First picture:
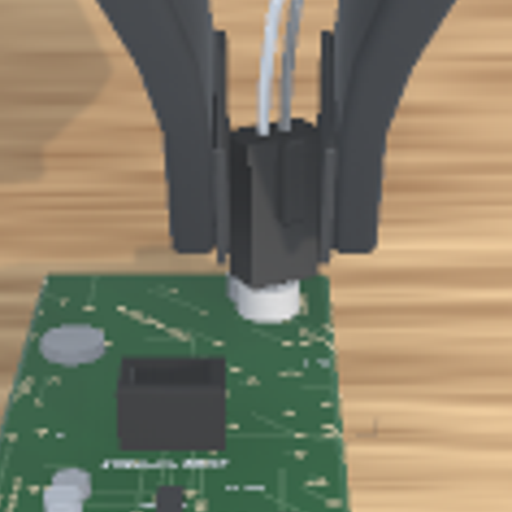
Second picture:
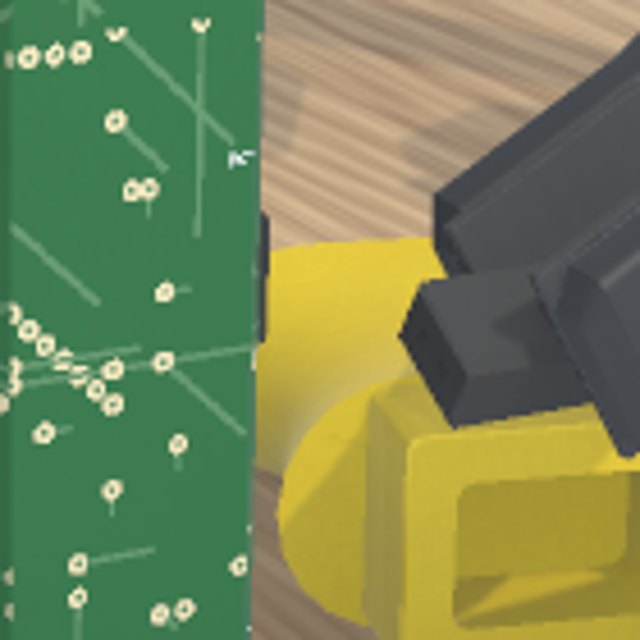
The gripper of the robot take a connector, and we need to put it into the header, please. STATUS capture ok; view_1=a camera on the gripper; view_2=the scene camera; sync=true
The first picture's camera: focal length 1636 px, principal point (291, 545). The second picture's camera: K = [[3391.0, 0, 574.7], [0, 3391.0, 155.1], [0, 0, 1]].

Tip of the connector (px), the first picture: (273, 276)
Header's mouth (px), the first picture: (171, 371)
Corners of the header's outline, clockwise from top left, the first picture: (134, 360), (211, 360), (210, 382), (131, 382)
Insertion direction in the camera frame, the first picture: [-0.01, 0.85, 0.52]
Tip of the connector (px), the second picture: (432, 355)
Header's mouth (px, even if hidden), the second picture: (229, 251)
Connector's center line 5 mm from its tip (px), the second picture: (500, 344)
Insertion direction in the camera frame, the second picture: [-0.84, 0.11, -0.53]
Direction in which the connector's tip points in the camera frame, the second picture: [-0.84, 0.11, -0.53]
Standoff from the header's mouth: 9 mm
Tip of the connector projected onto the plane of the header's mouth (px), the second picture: (309, 376)
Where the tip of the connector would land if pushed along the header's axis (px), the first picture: (273, 352)
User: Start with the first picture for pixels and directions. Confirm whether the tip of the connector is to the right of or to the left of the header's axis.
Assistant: Right
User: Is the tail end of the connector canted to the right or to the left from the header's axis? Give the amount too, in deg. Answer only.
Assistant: 0°
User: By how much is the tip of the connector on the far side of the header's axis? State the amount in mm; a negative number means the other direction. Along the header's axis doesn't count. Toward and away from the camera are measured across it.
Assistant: +4
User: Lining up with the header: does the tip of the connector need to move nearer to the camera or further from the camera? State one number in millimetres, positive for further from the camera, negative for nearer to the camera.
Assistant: -4
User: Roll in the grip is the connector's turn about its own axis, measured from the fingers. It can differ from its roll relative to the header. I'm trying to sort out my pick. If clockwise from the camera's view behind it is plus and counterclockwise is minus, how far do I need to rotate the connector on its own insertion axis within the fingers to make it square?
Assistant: 30°
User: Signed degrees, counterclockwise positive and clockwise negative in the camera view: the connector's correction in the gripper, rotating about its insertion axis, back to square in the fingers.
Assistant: -30°
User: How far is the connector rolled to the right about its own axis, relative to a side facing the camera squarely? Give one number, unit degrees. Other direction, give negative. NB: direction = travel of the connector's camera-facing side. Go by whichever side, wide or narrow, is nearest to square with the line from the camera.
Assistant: +30
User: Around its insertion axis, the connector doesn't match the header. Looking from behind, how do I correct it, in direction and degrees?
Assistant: Clockwise by 30°
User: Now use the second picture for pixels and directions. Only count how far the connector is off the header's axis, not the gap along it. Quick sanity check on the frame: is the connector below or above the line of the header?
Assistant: Below
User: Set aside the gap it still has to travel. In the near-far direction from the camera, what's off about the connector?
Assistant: It's too near the camera.
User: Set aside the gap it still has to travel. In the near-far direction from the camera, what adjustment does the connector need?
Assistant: Move it farther from the camera.
